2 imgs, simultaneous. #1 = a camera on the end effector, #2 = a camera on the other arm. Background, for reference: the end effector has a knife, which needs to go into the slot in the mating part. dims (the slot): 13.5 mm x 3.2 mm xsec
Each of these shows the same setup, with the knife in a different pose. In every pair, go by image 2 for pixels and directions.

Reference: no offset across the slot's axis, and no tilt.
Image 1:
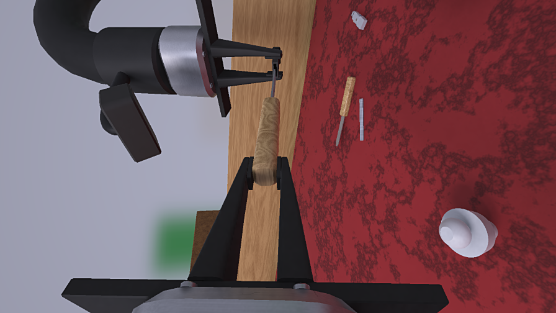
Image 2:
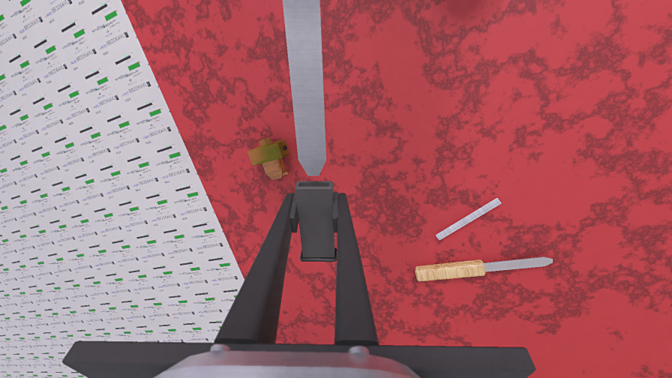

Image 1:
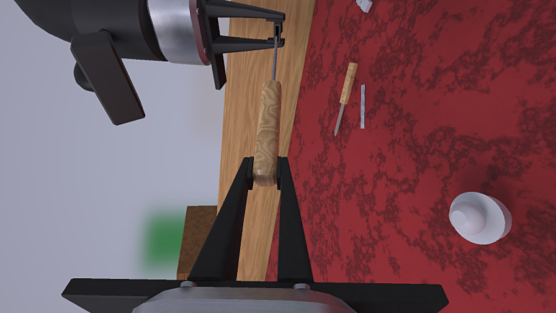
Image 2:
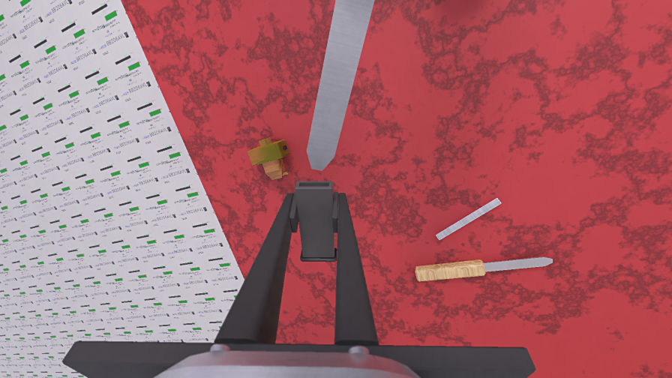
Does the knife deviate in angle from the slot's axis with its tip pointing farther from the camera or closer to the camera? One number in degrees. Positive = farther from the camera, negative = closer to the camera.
2
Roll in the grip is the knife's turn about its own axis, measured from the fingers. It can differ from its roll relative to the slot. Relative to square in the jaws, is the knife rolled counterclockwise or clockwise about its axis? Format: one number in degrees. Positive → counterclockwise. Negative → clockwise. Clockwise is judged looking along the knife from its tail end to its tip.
0
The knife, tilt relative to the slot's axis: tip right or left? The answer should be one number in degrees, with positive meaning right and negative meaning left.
-14
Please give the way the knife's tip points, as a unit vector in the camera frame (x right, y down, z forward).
[-0.23, 0.81, 0.55]
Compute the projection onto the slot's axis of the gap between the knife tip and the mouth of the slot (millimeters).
8 mm

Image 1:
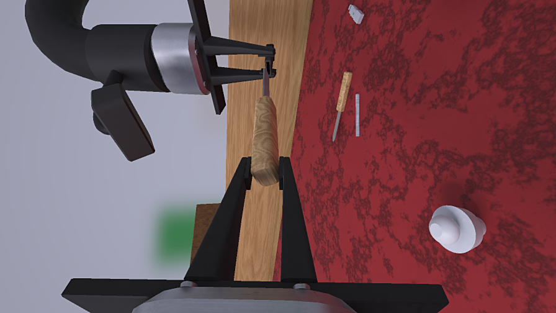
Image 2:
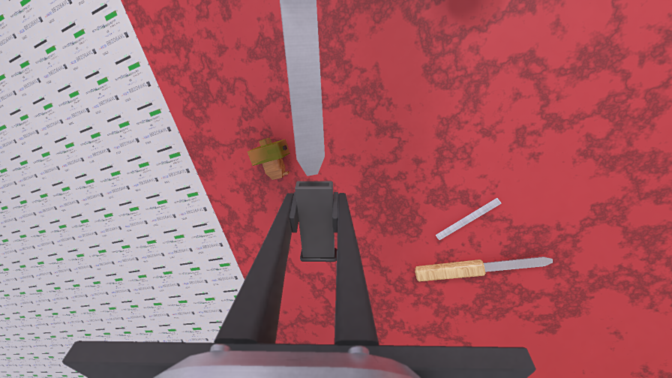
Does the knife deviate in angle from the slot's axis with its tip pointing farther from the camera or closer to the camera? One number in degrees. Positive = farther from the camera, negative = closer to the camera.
-4
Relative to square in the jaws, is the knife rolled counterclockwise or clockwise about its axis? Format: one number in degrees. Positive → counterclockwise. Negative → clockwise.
19
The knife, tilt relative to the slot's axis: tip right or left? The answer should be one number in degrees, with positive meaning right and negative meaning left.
0
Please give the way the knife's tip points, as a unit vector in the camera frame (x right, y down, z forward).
[0.03, 0.87, 0.49]
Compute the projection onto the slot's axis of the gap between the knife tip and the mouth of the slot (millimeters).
6 mm

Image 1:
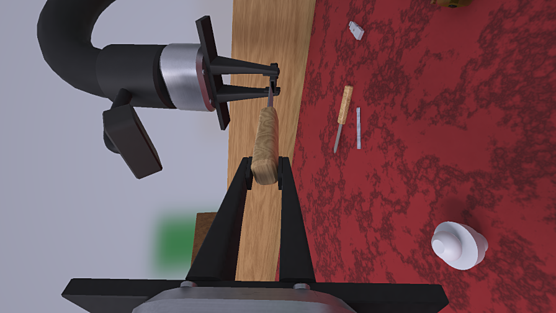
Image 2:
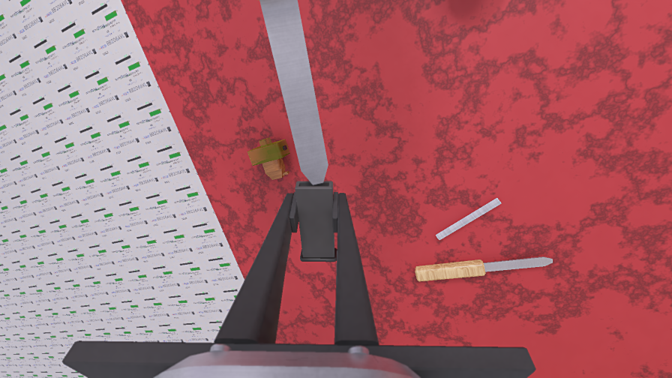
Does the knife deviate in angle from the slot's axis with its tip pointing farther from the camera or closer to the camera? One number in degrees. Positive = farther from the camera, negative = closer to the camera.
-3
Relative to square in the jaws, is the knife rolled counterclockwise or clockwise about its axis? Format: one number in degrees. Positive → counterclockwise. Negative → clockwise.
12
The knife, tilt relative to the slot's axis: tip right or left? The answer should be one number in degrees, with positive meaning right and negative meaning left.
8
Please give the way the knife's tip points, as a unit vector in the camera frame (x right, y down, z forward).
[0.15, 0.85, 0.51]
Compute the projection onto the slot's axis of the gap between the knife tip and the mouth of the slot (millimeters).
1 mm
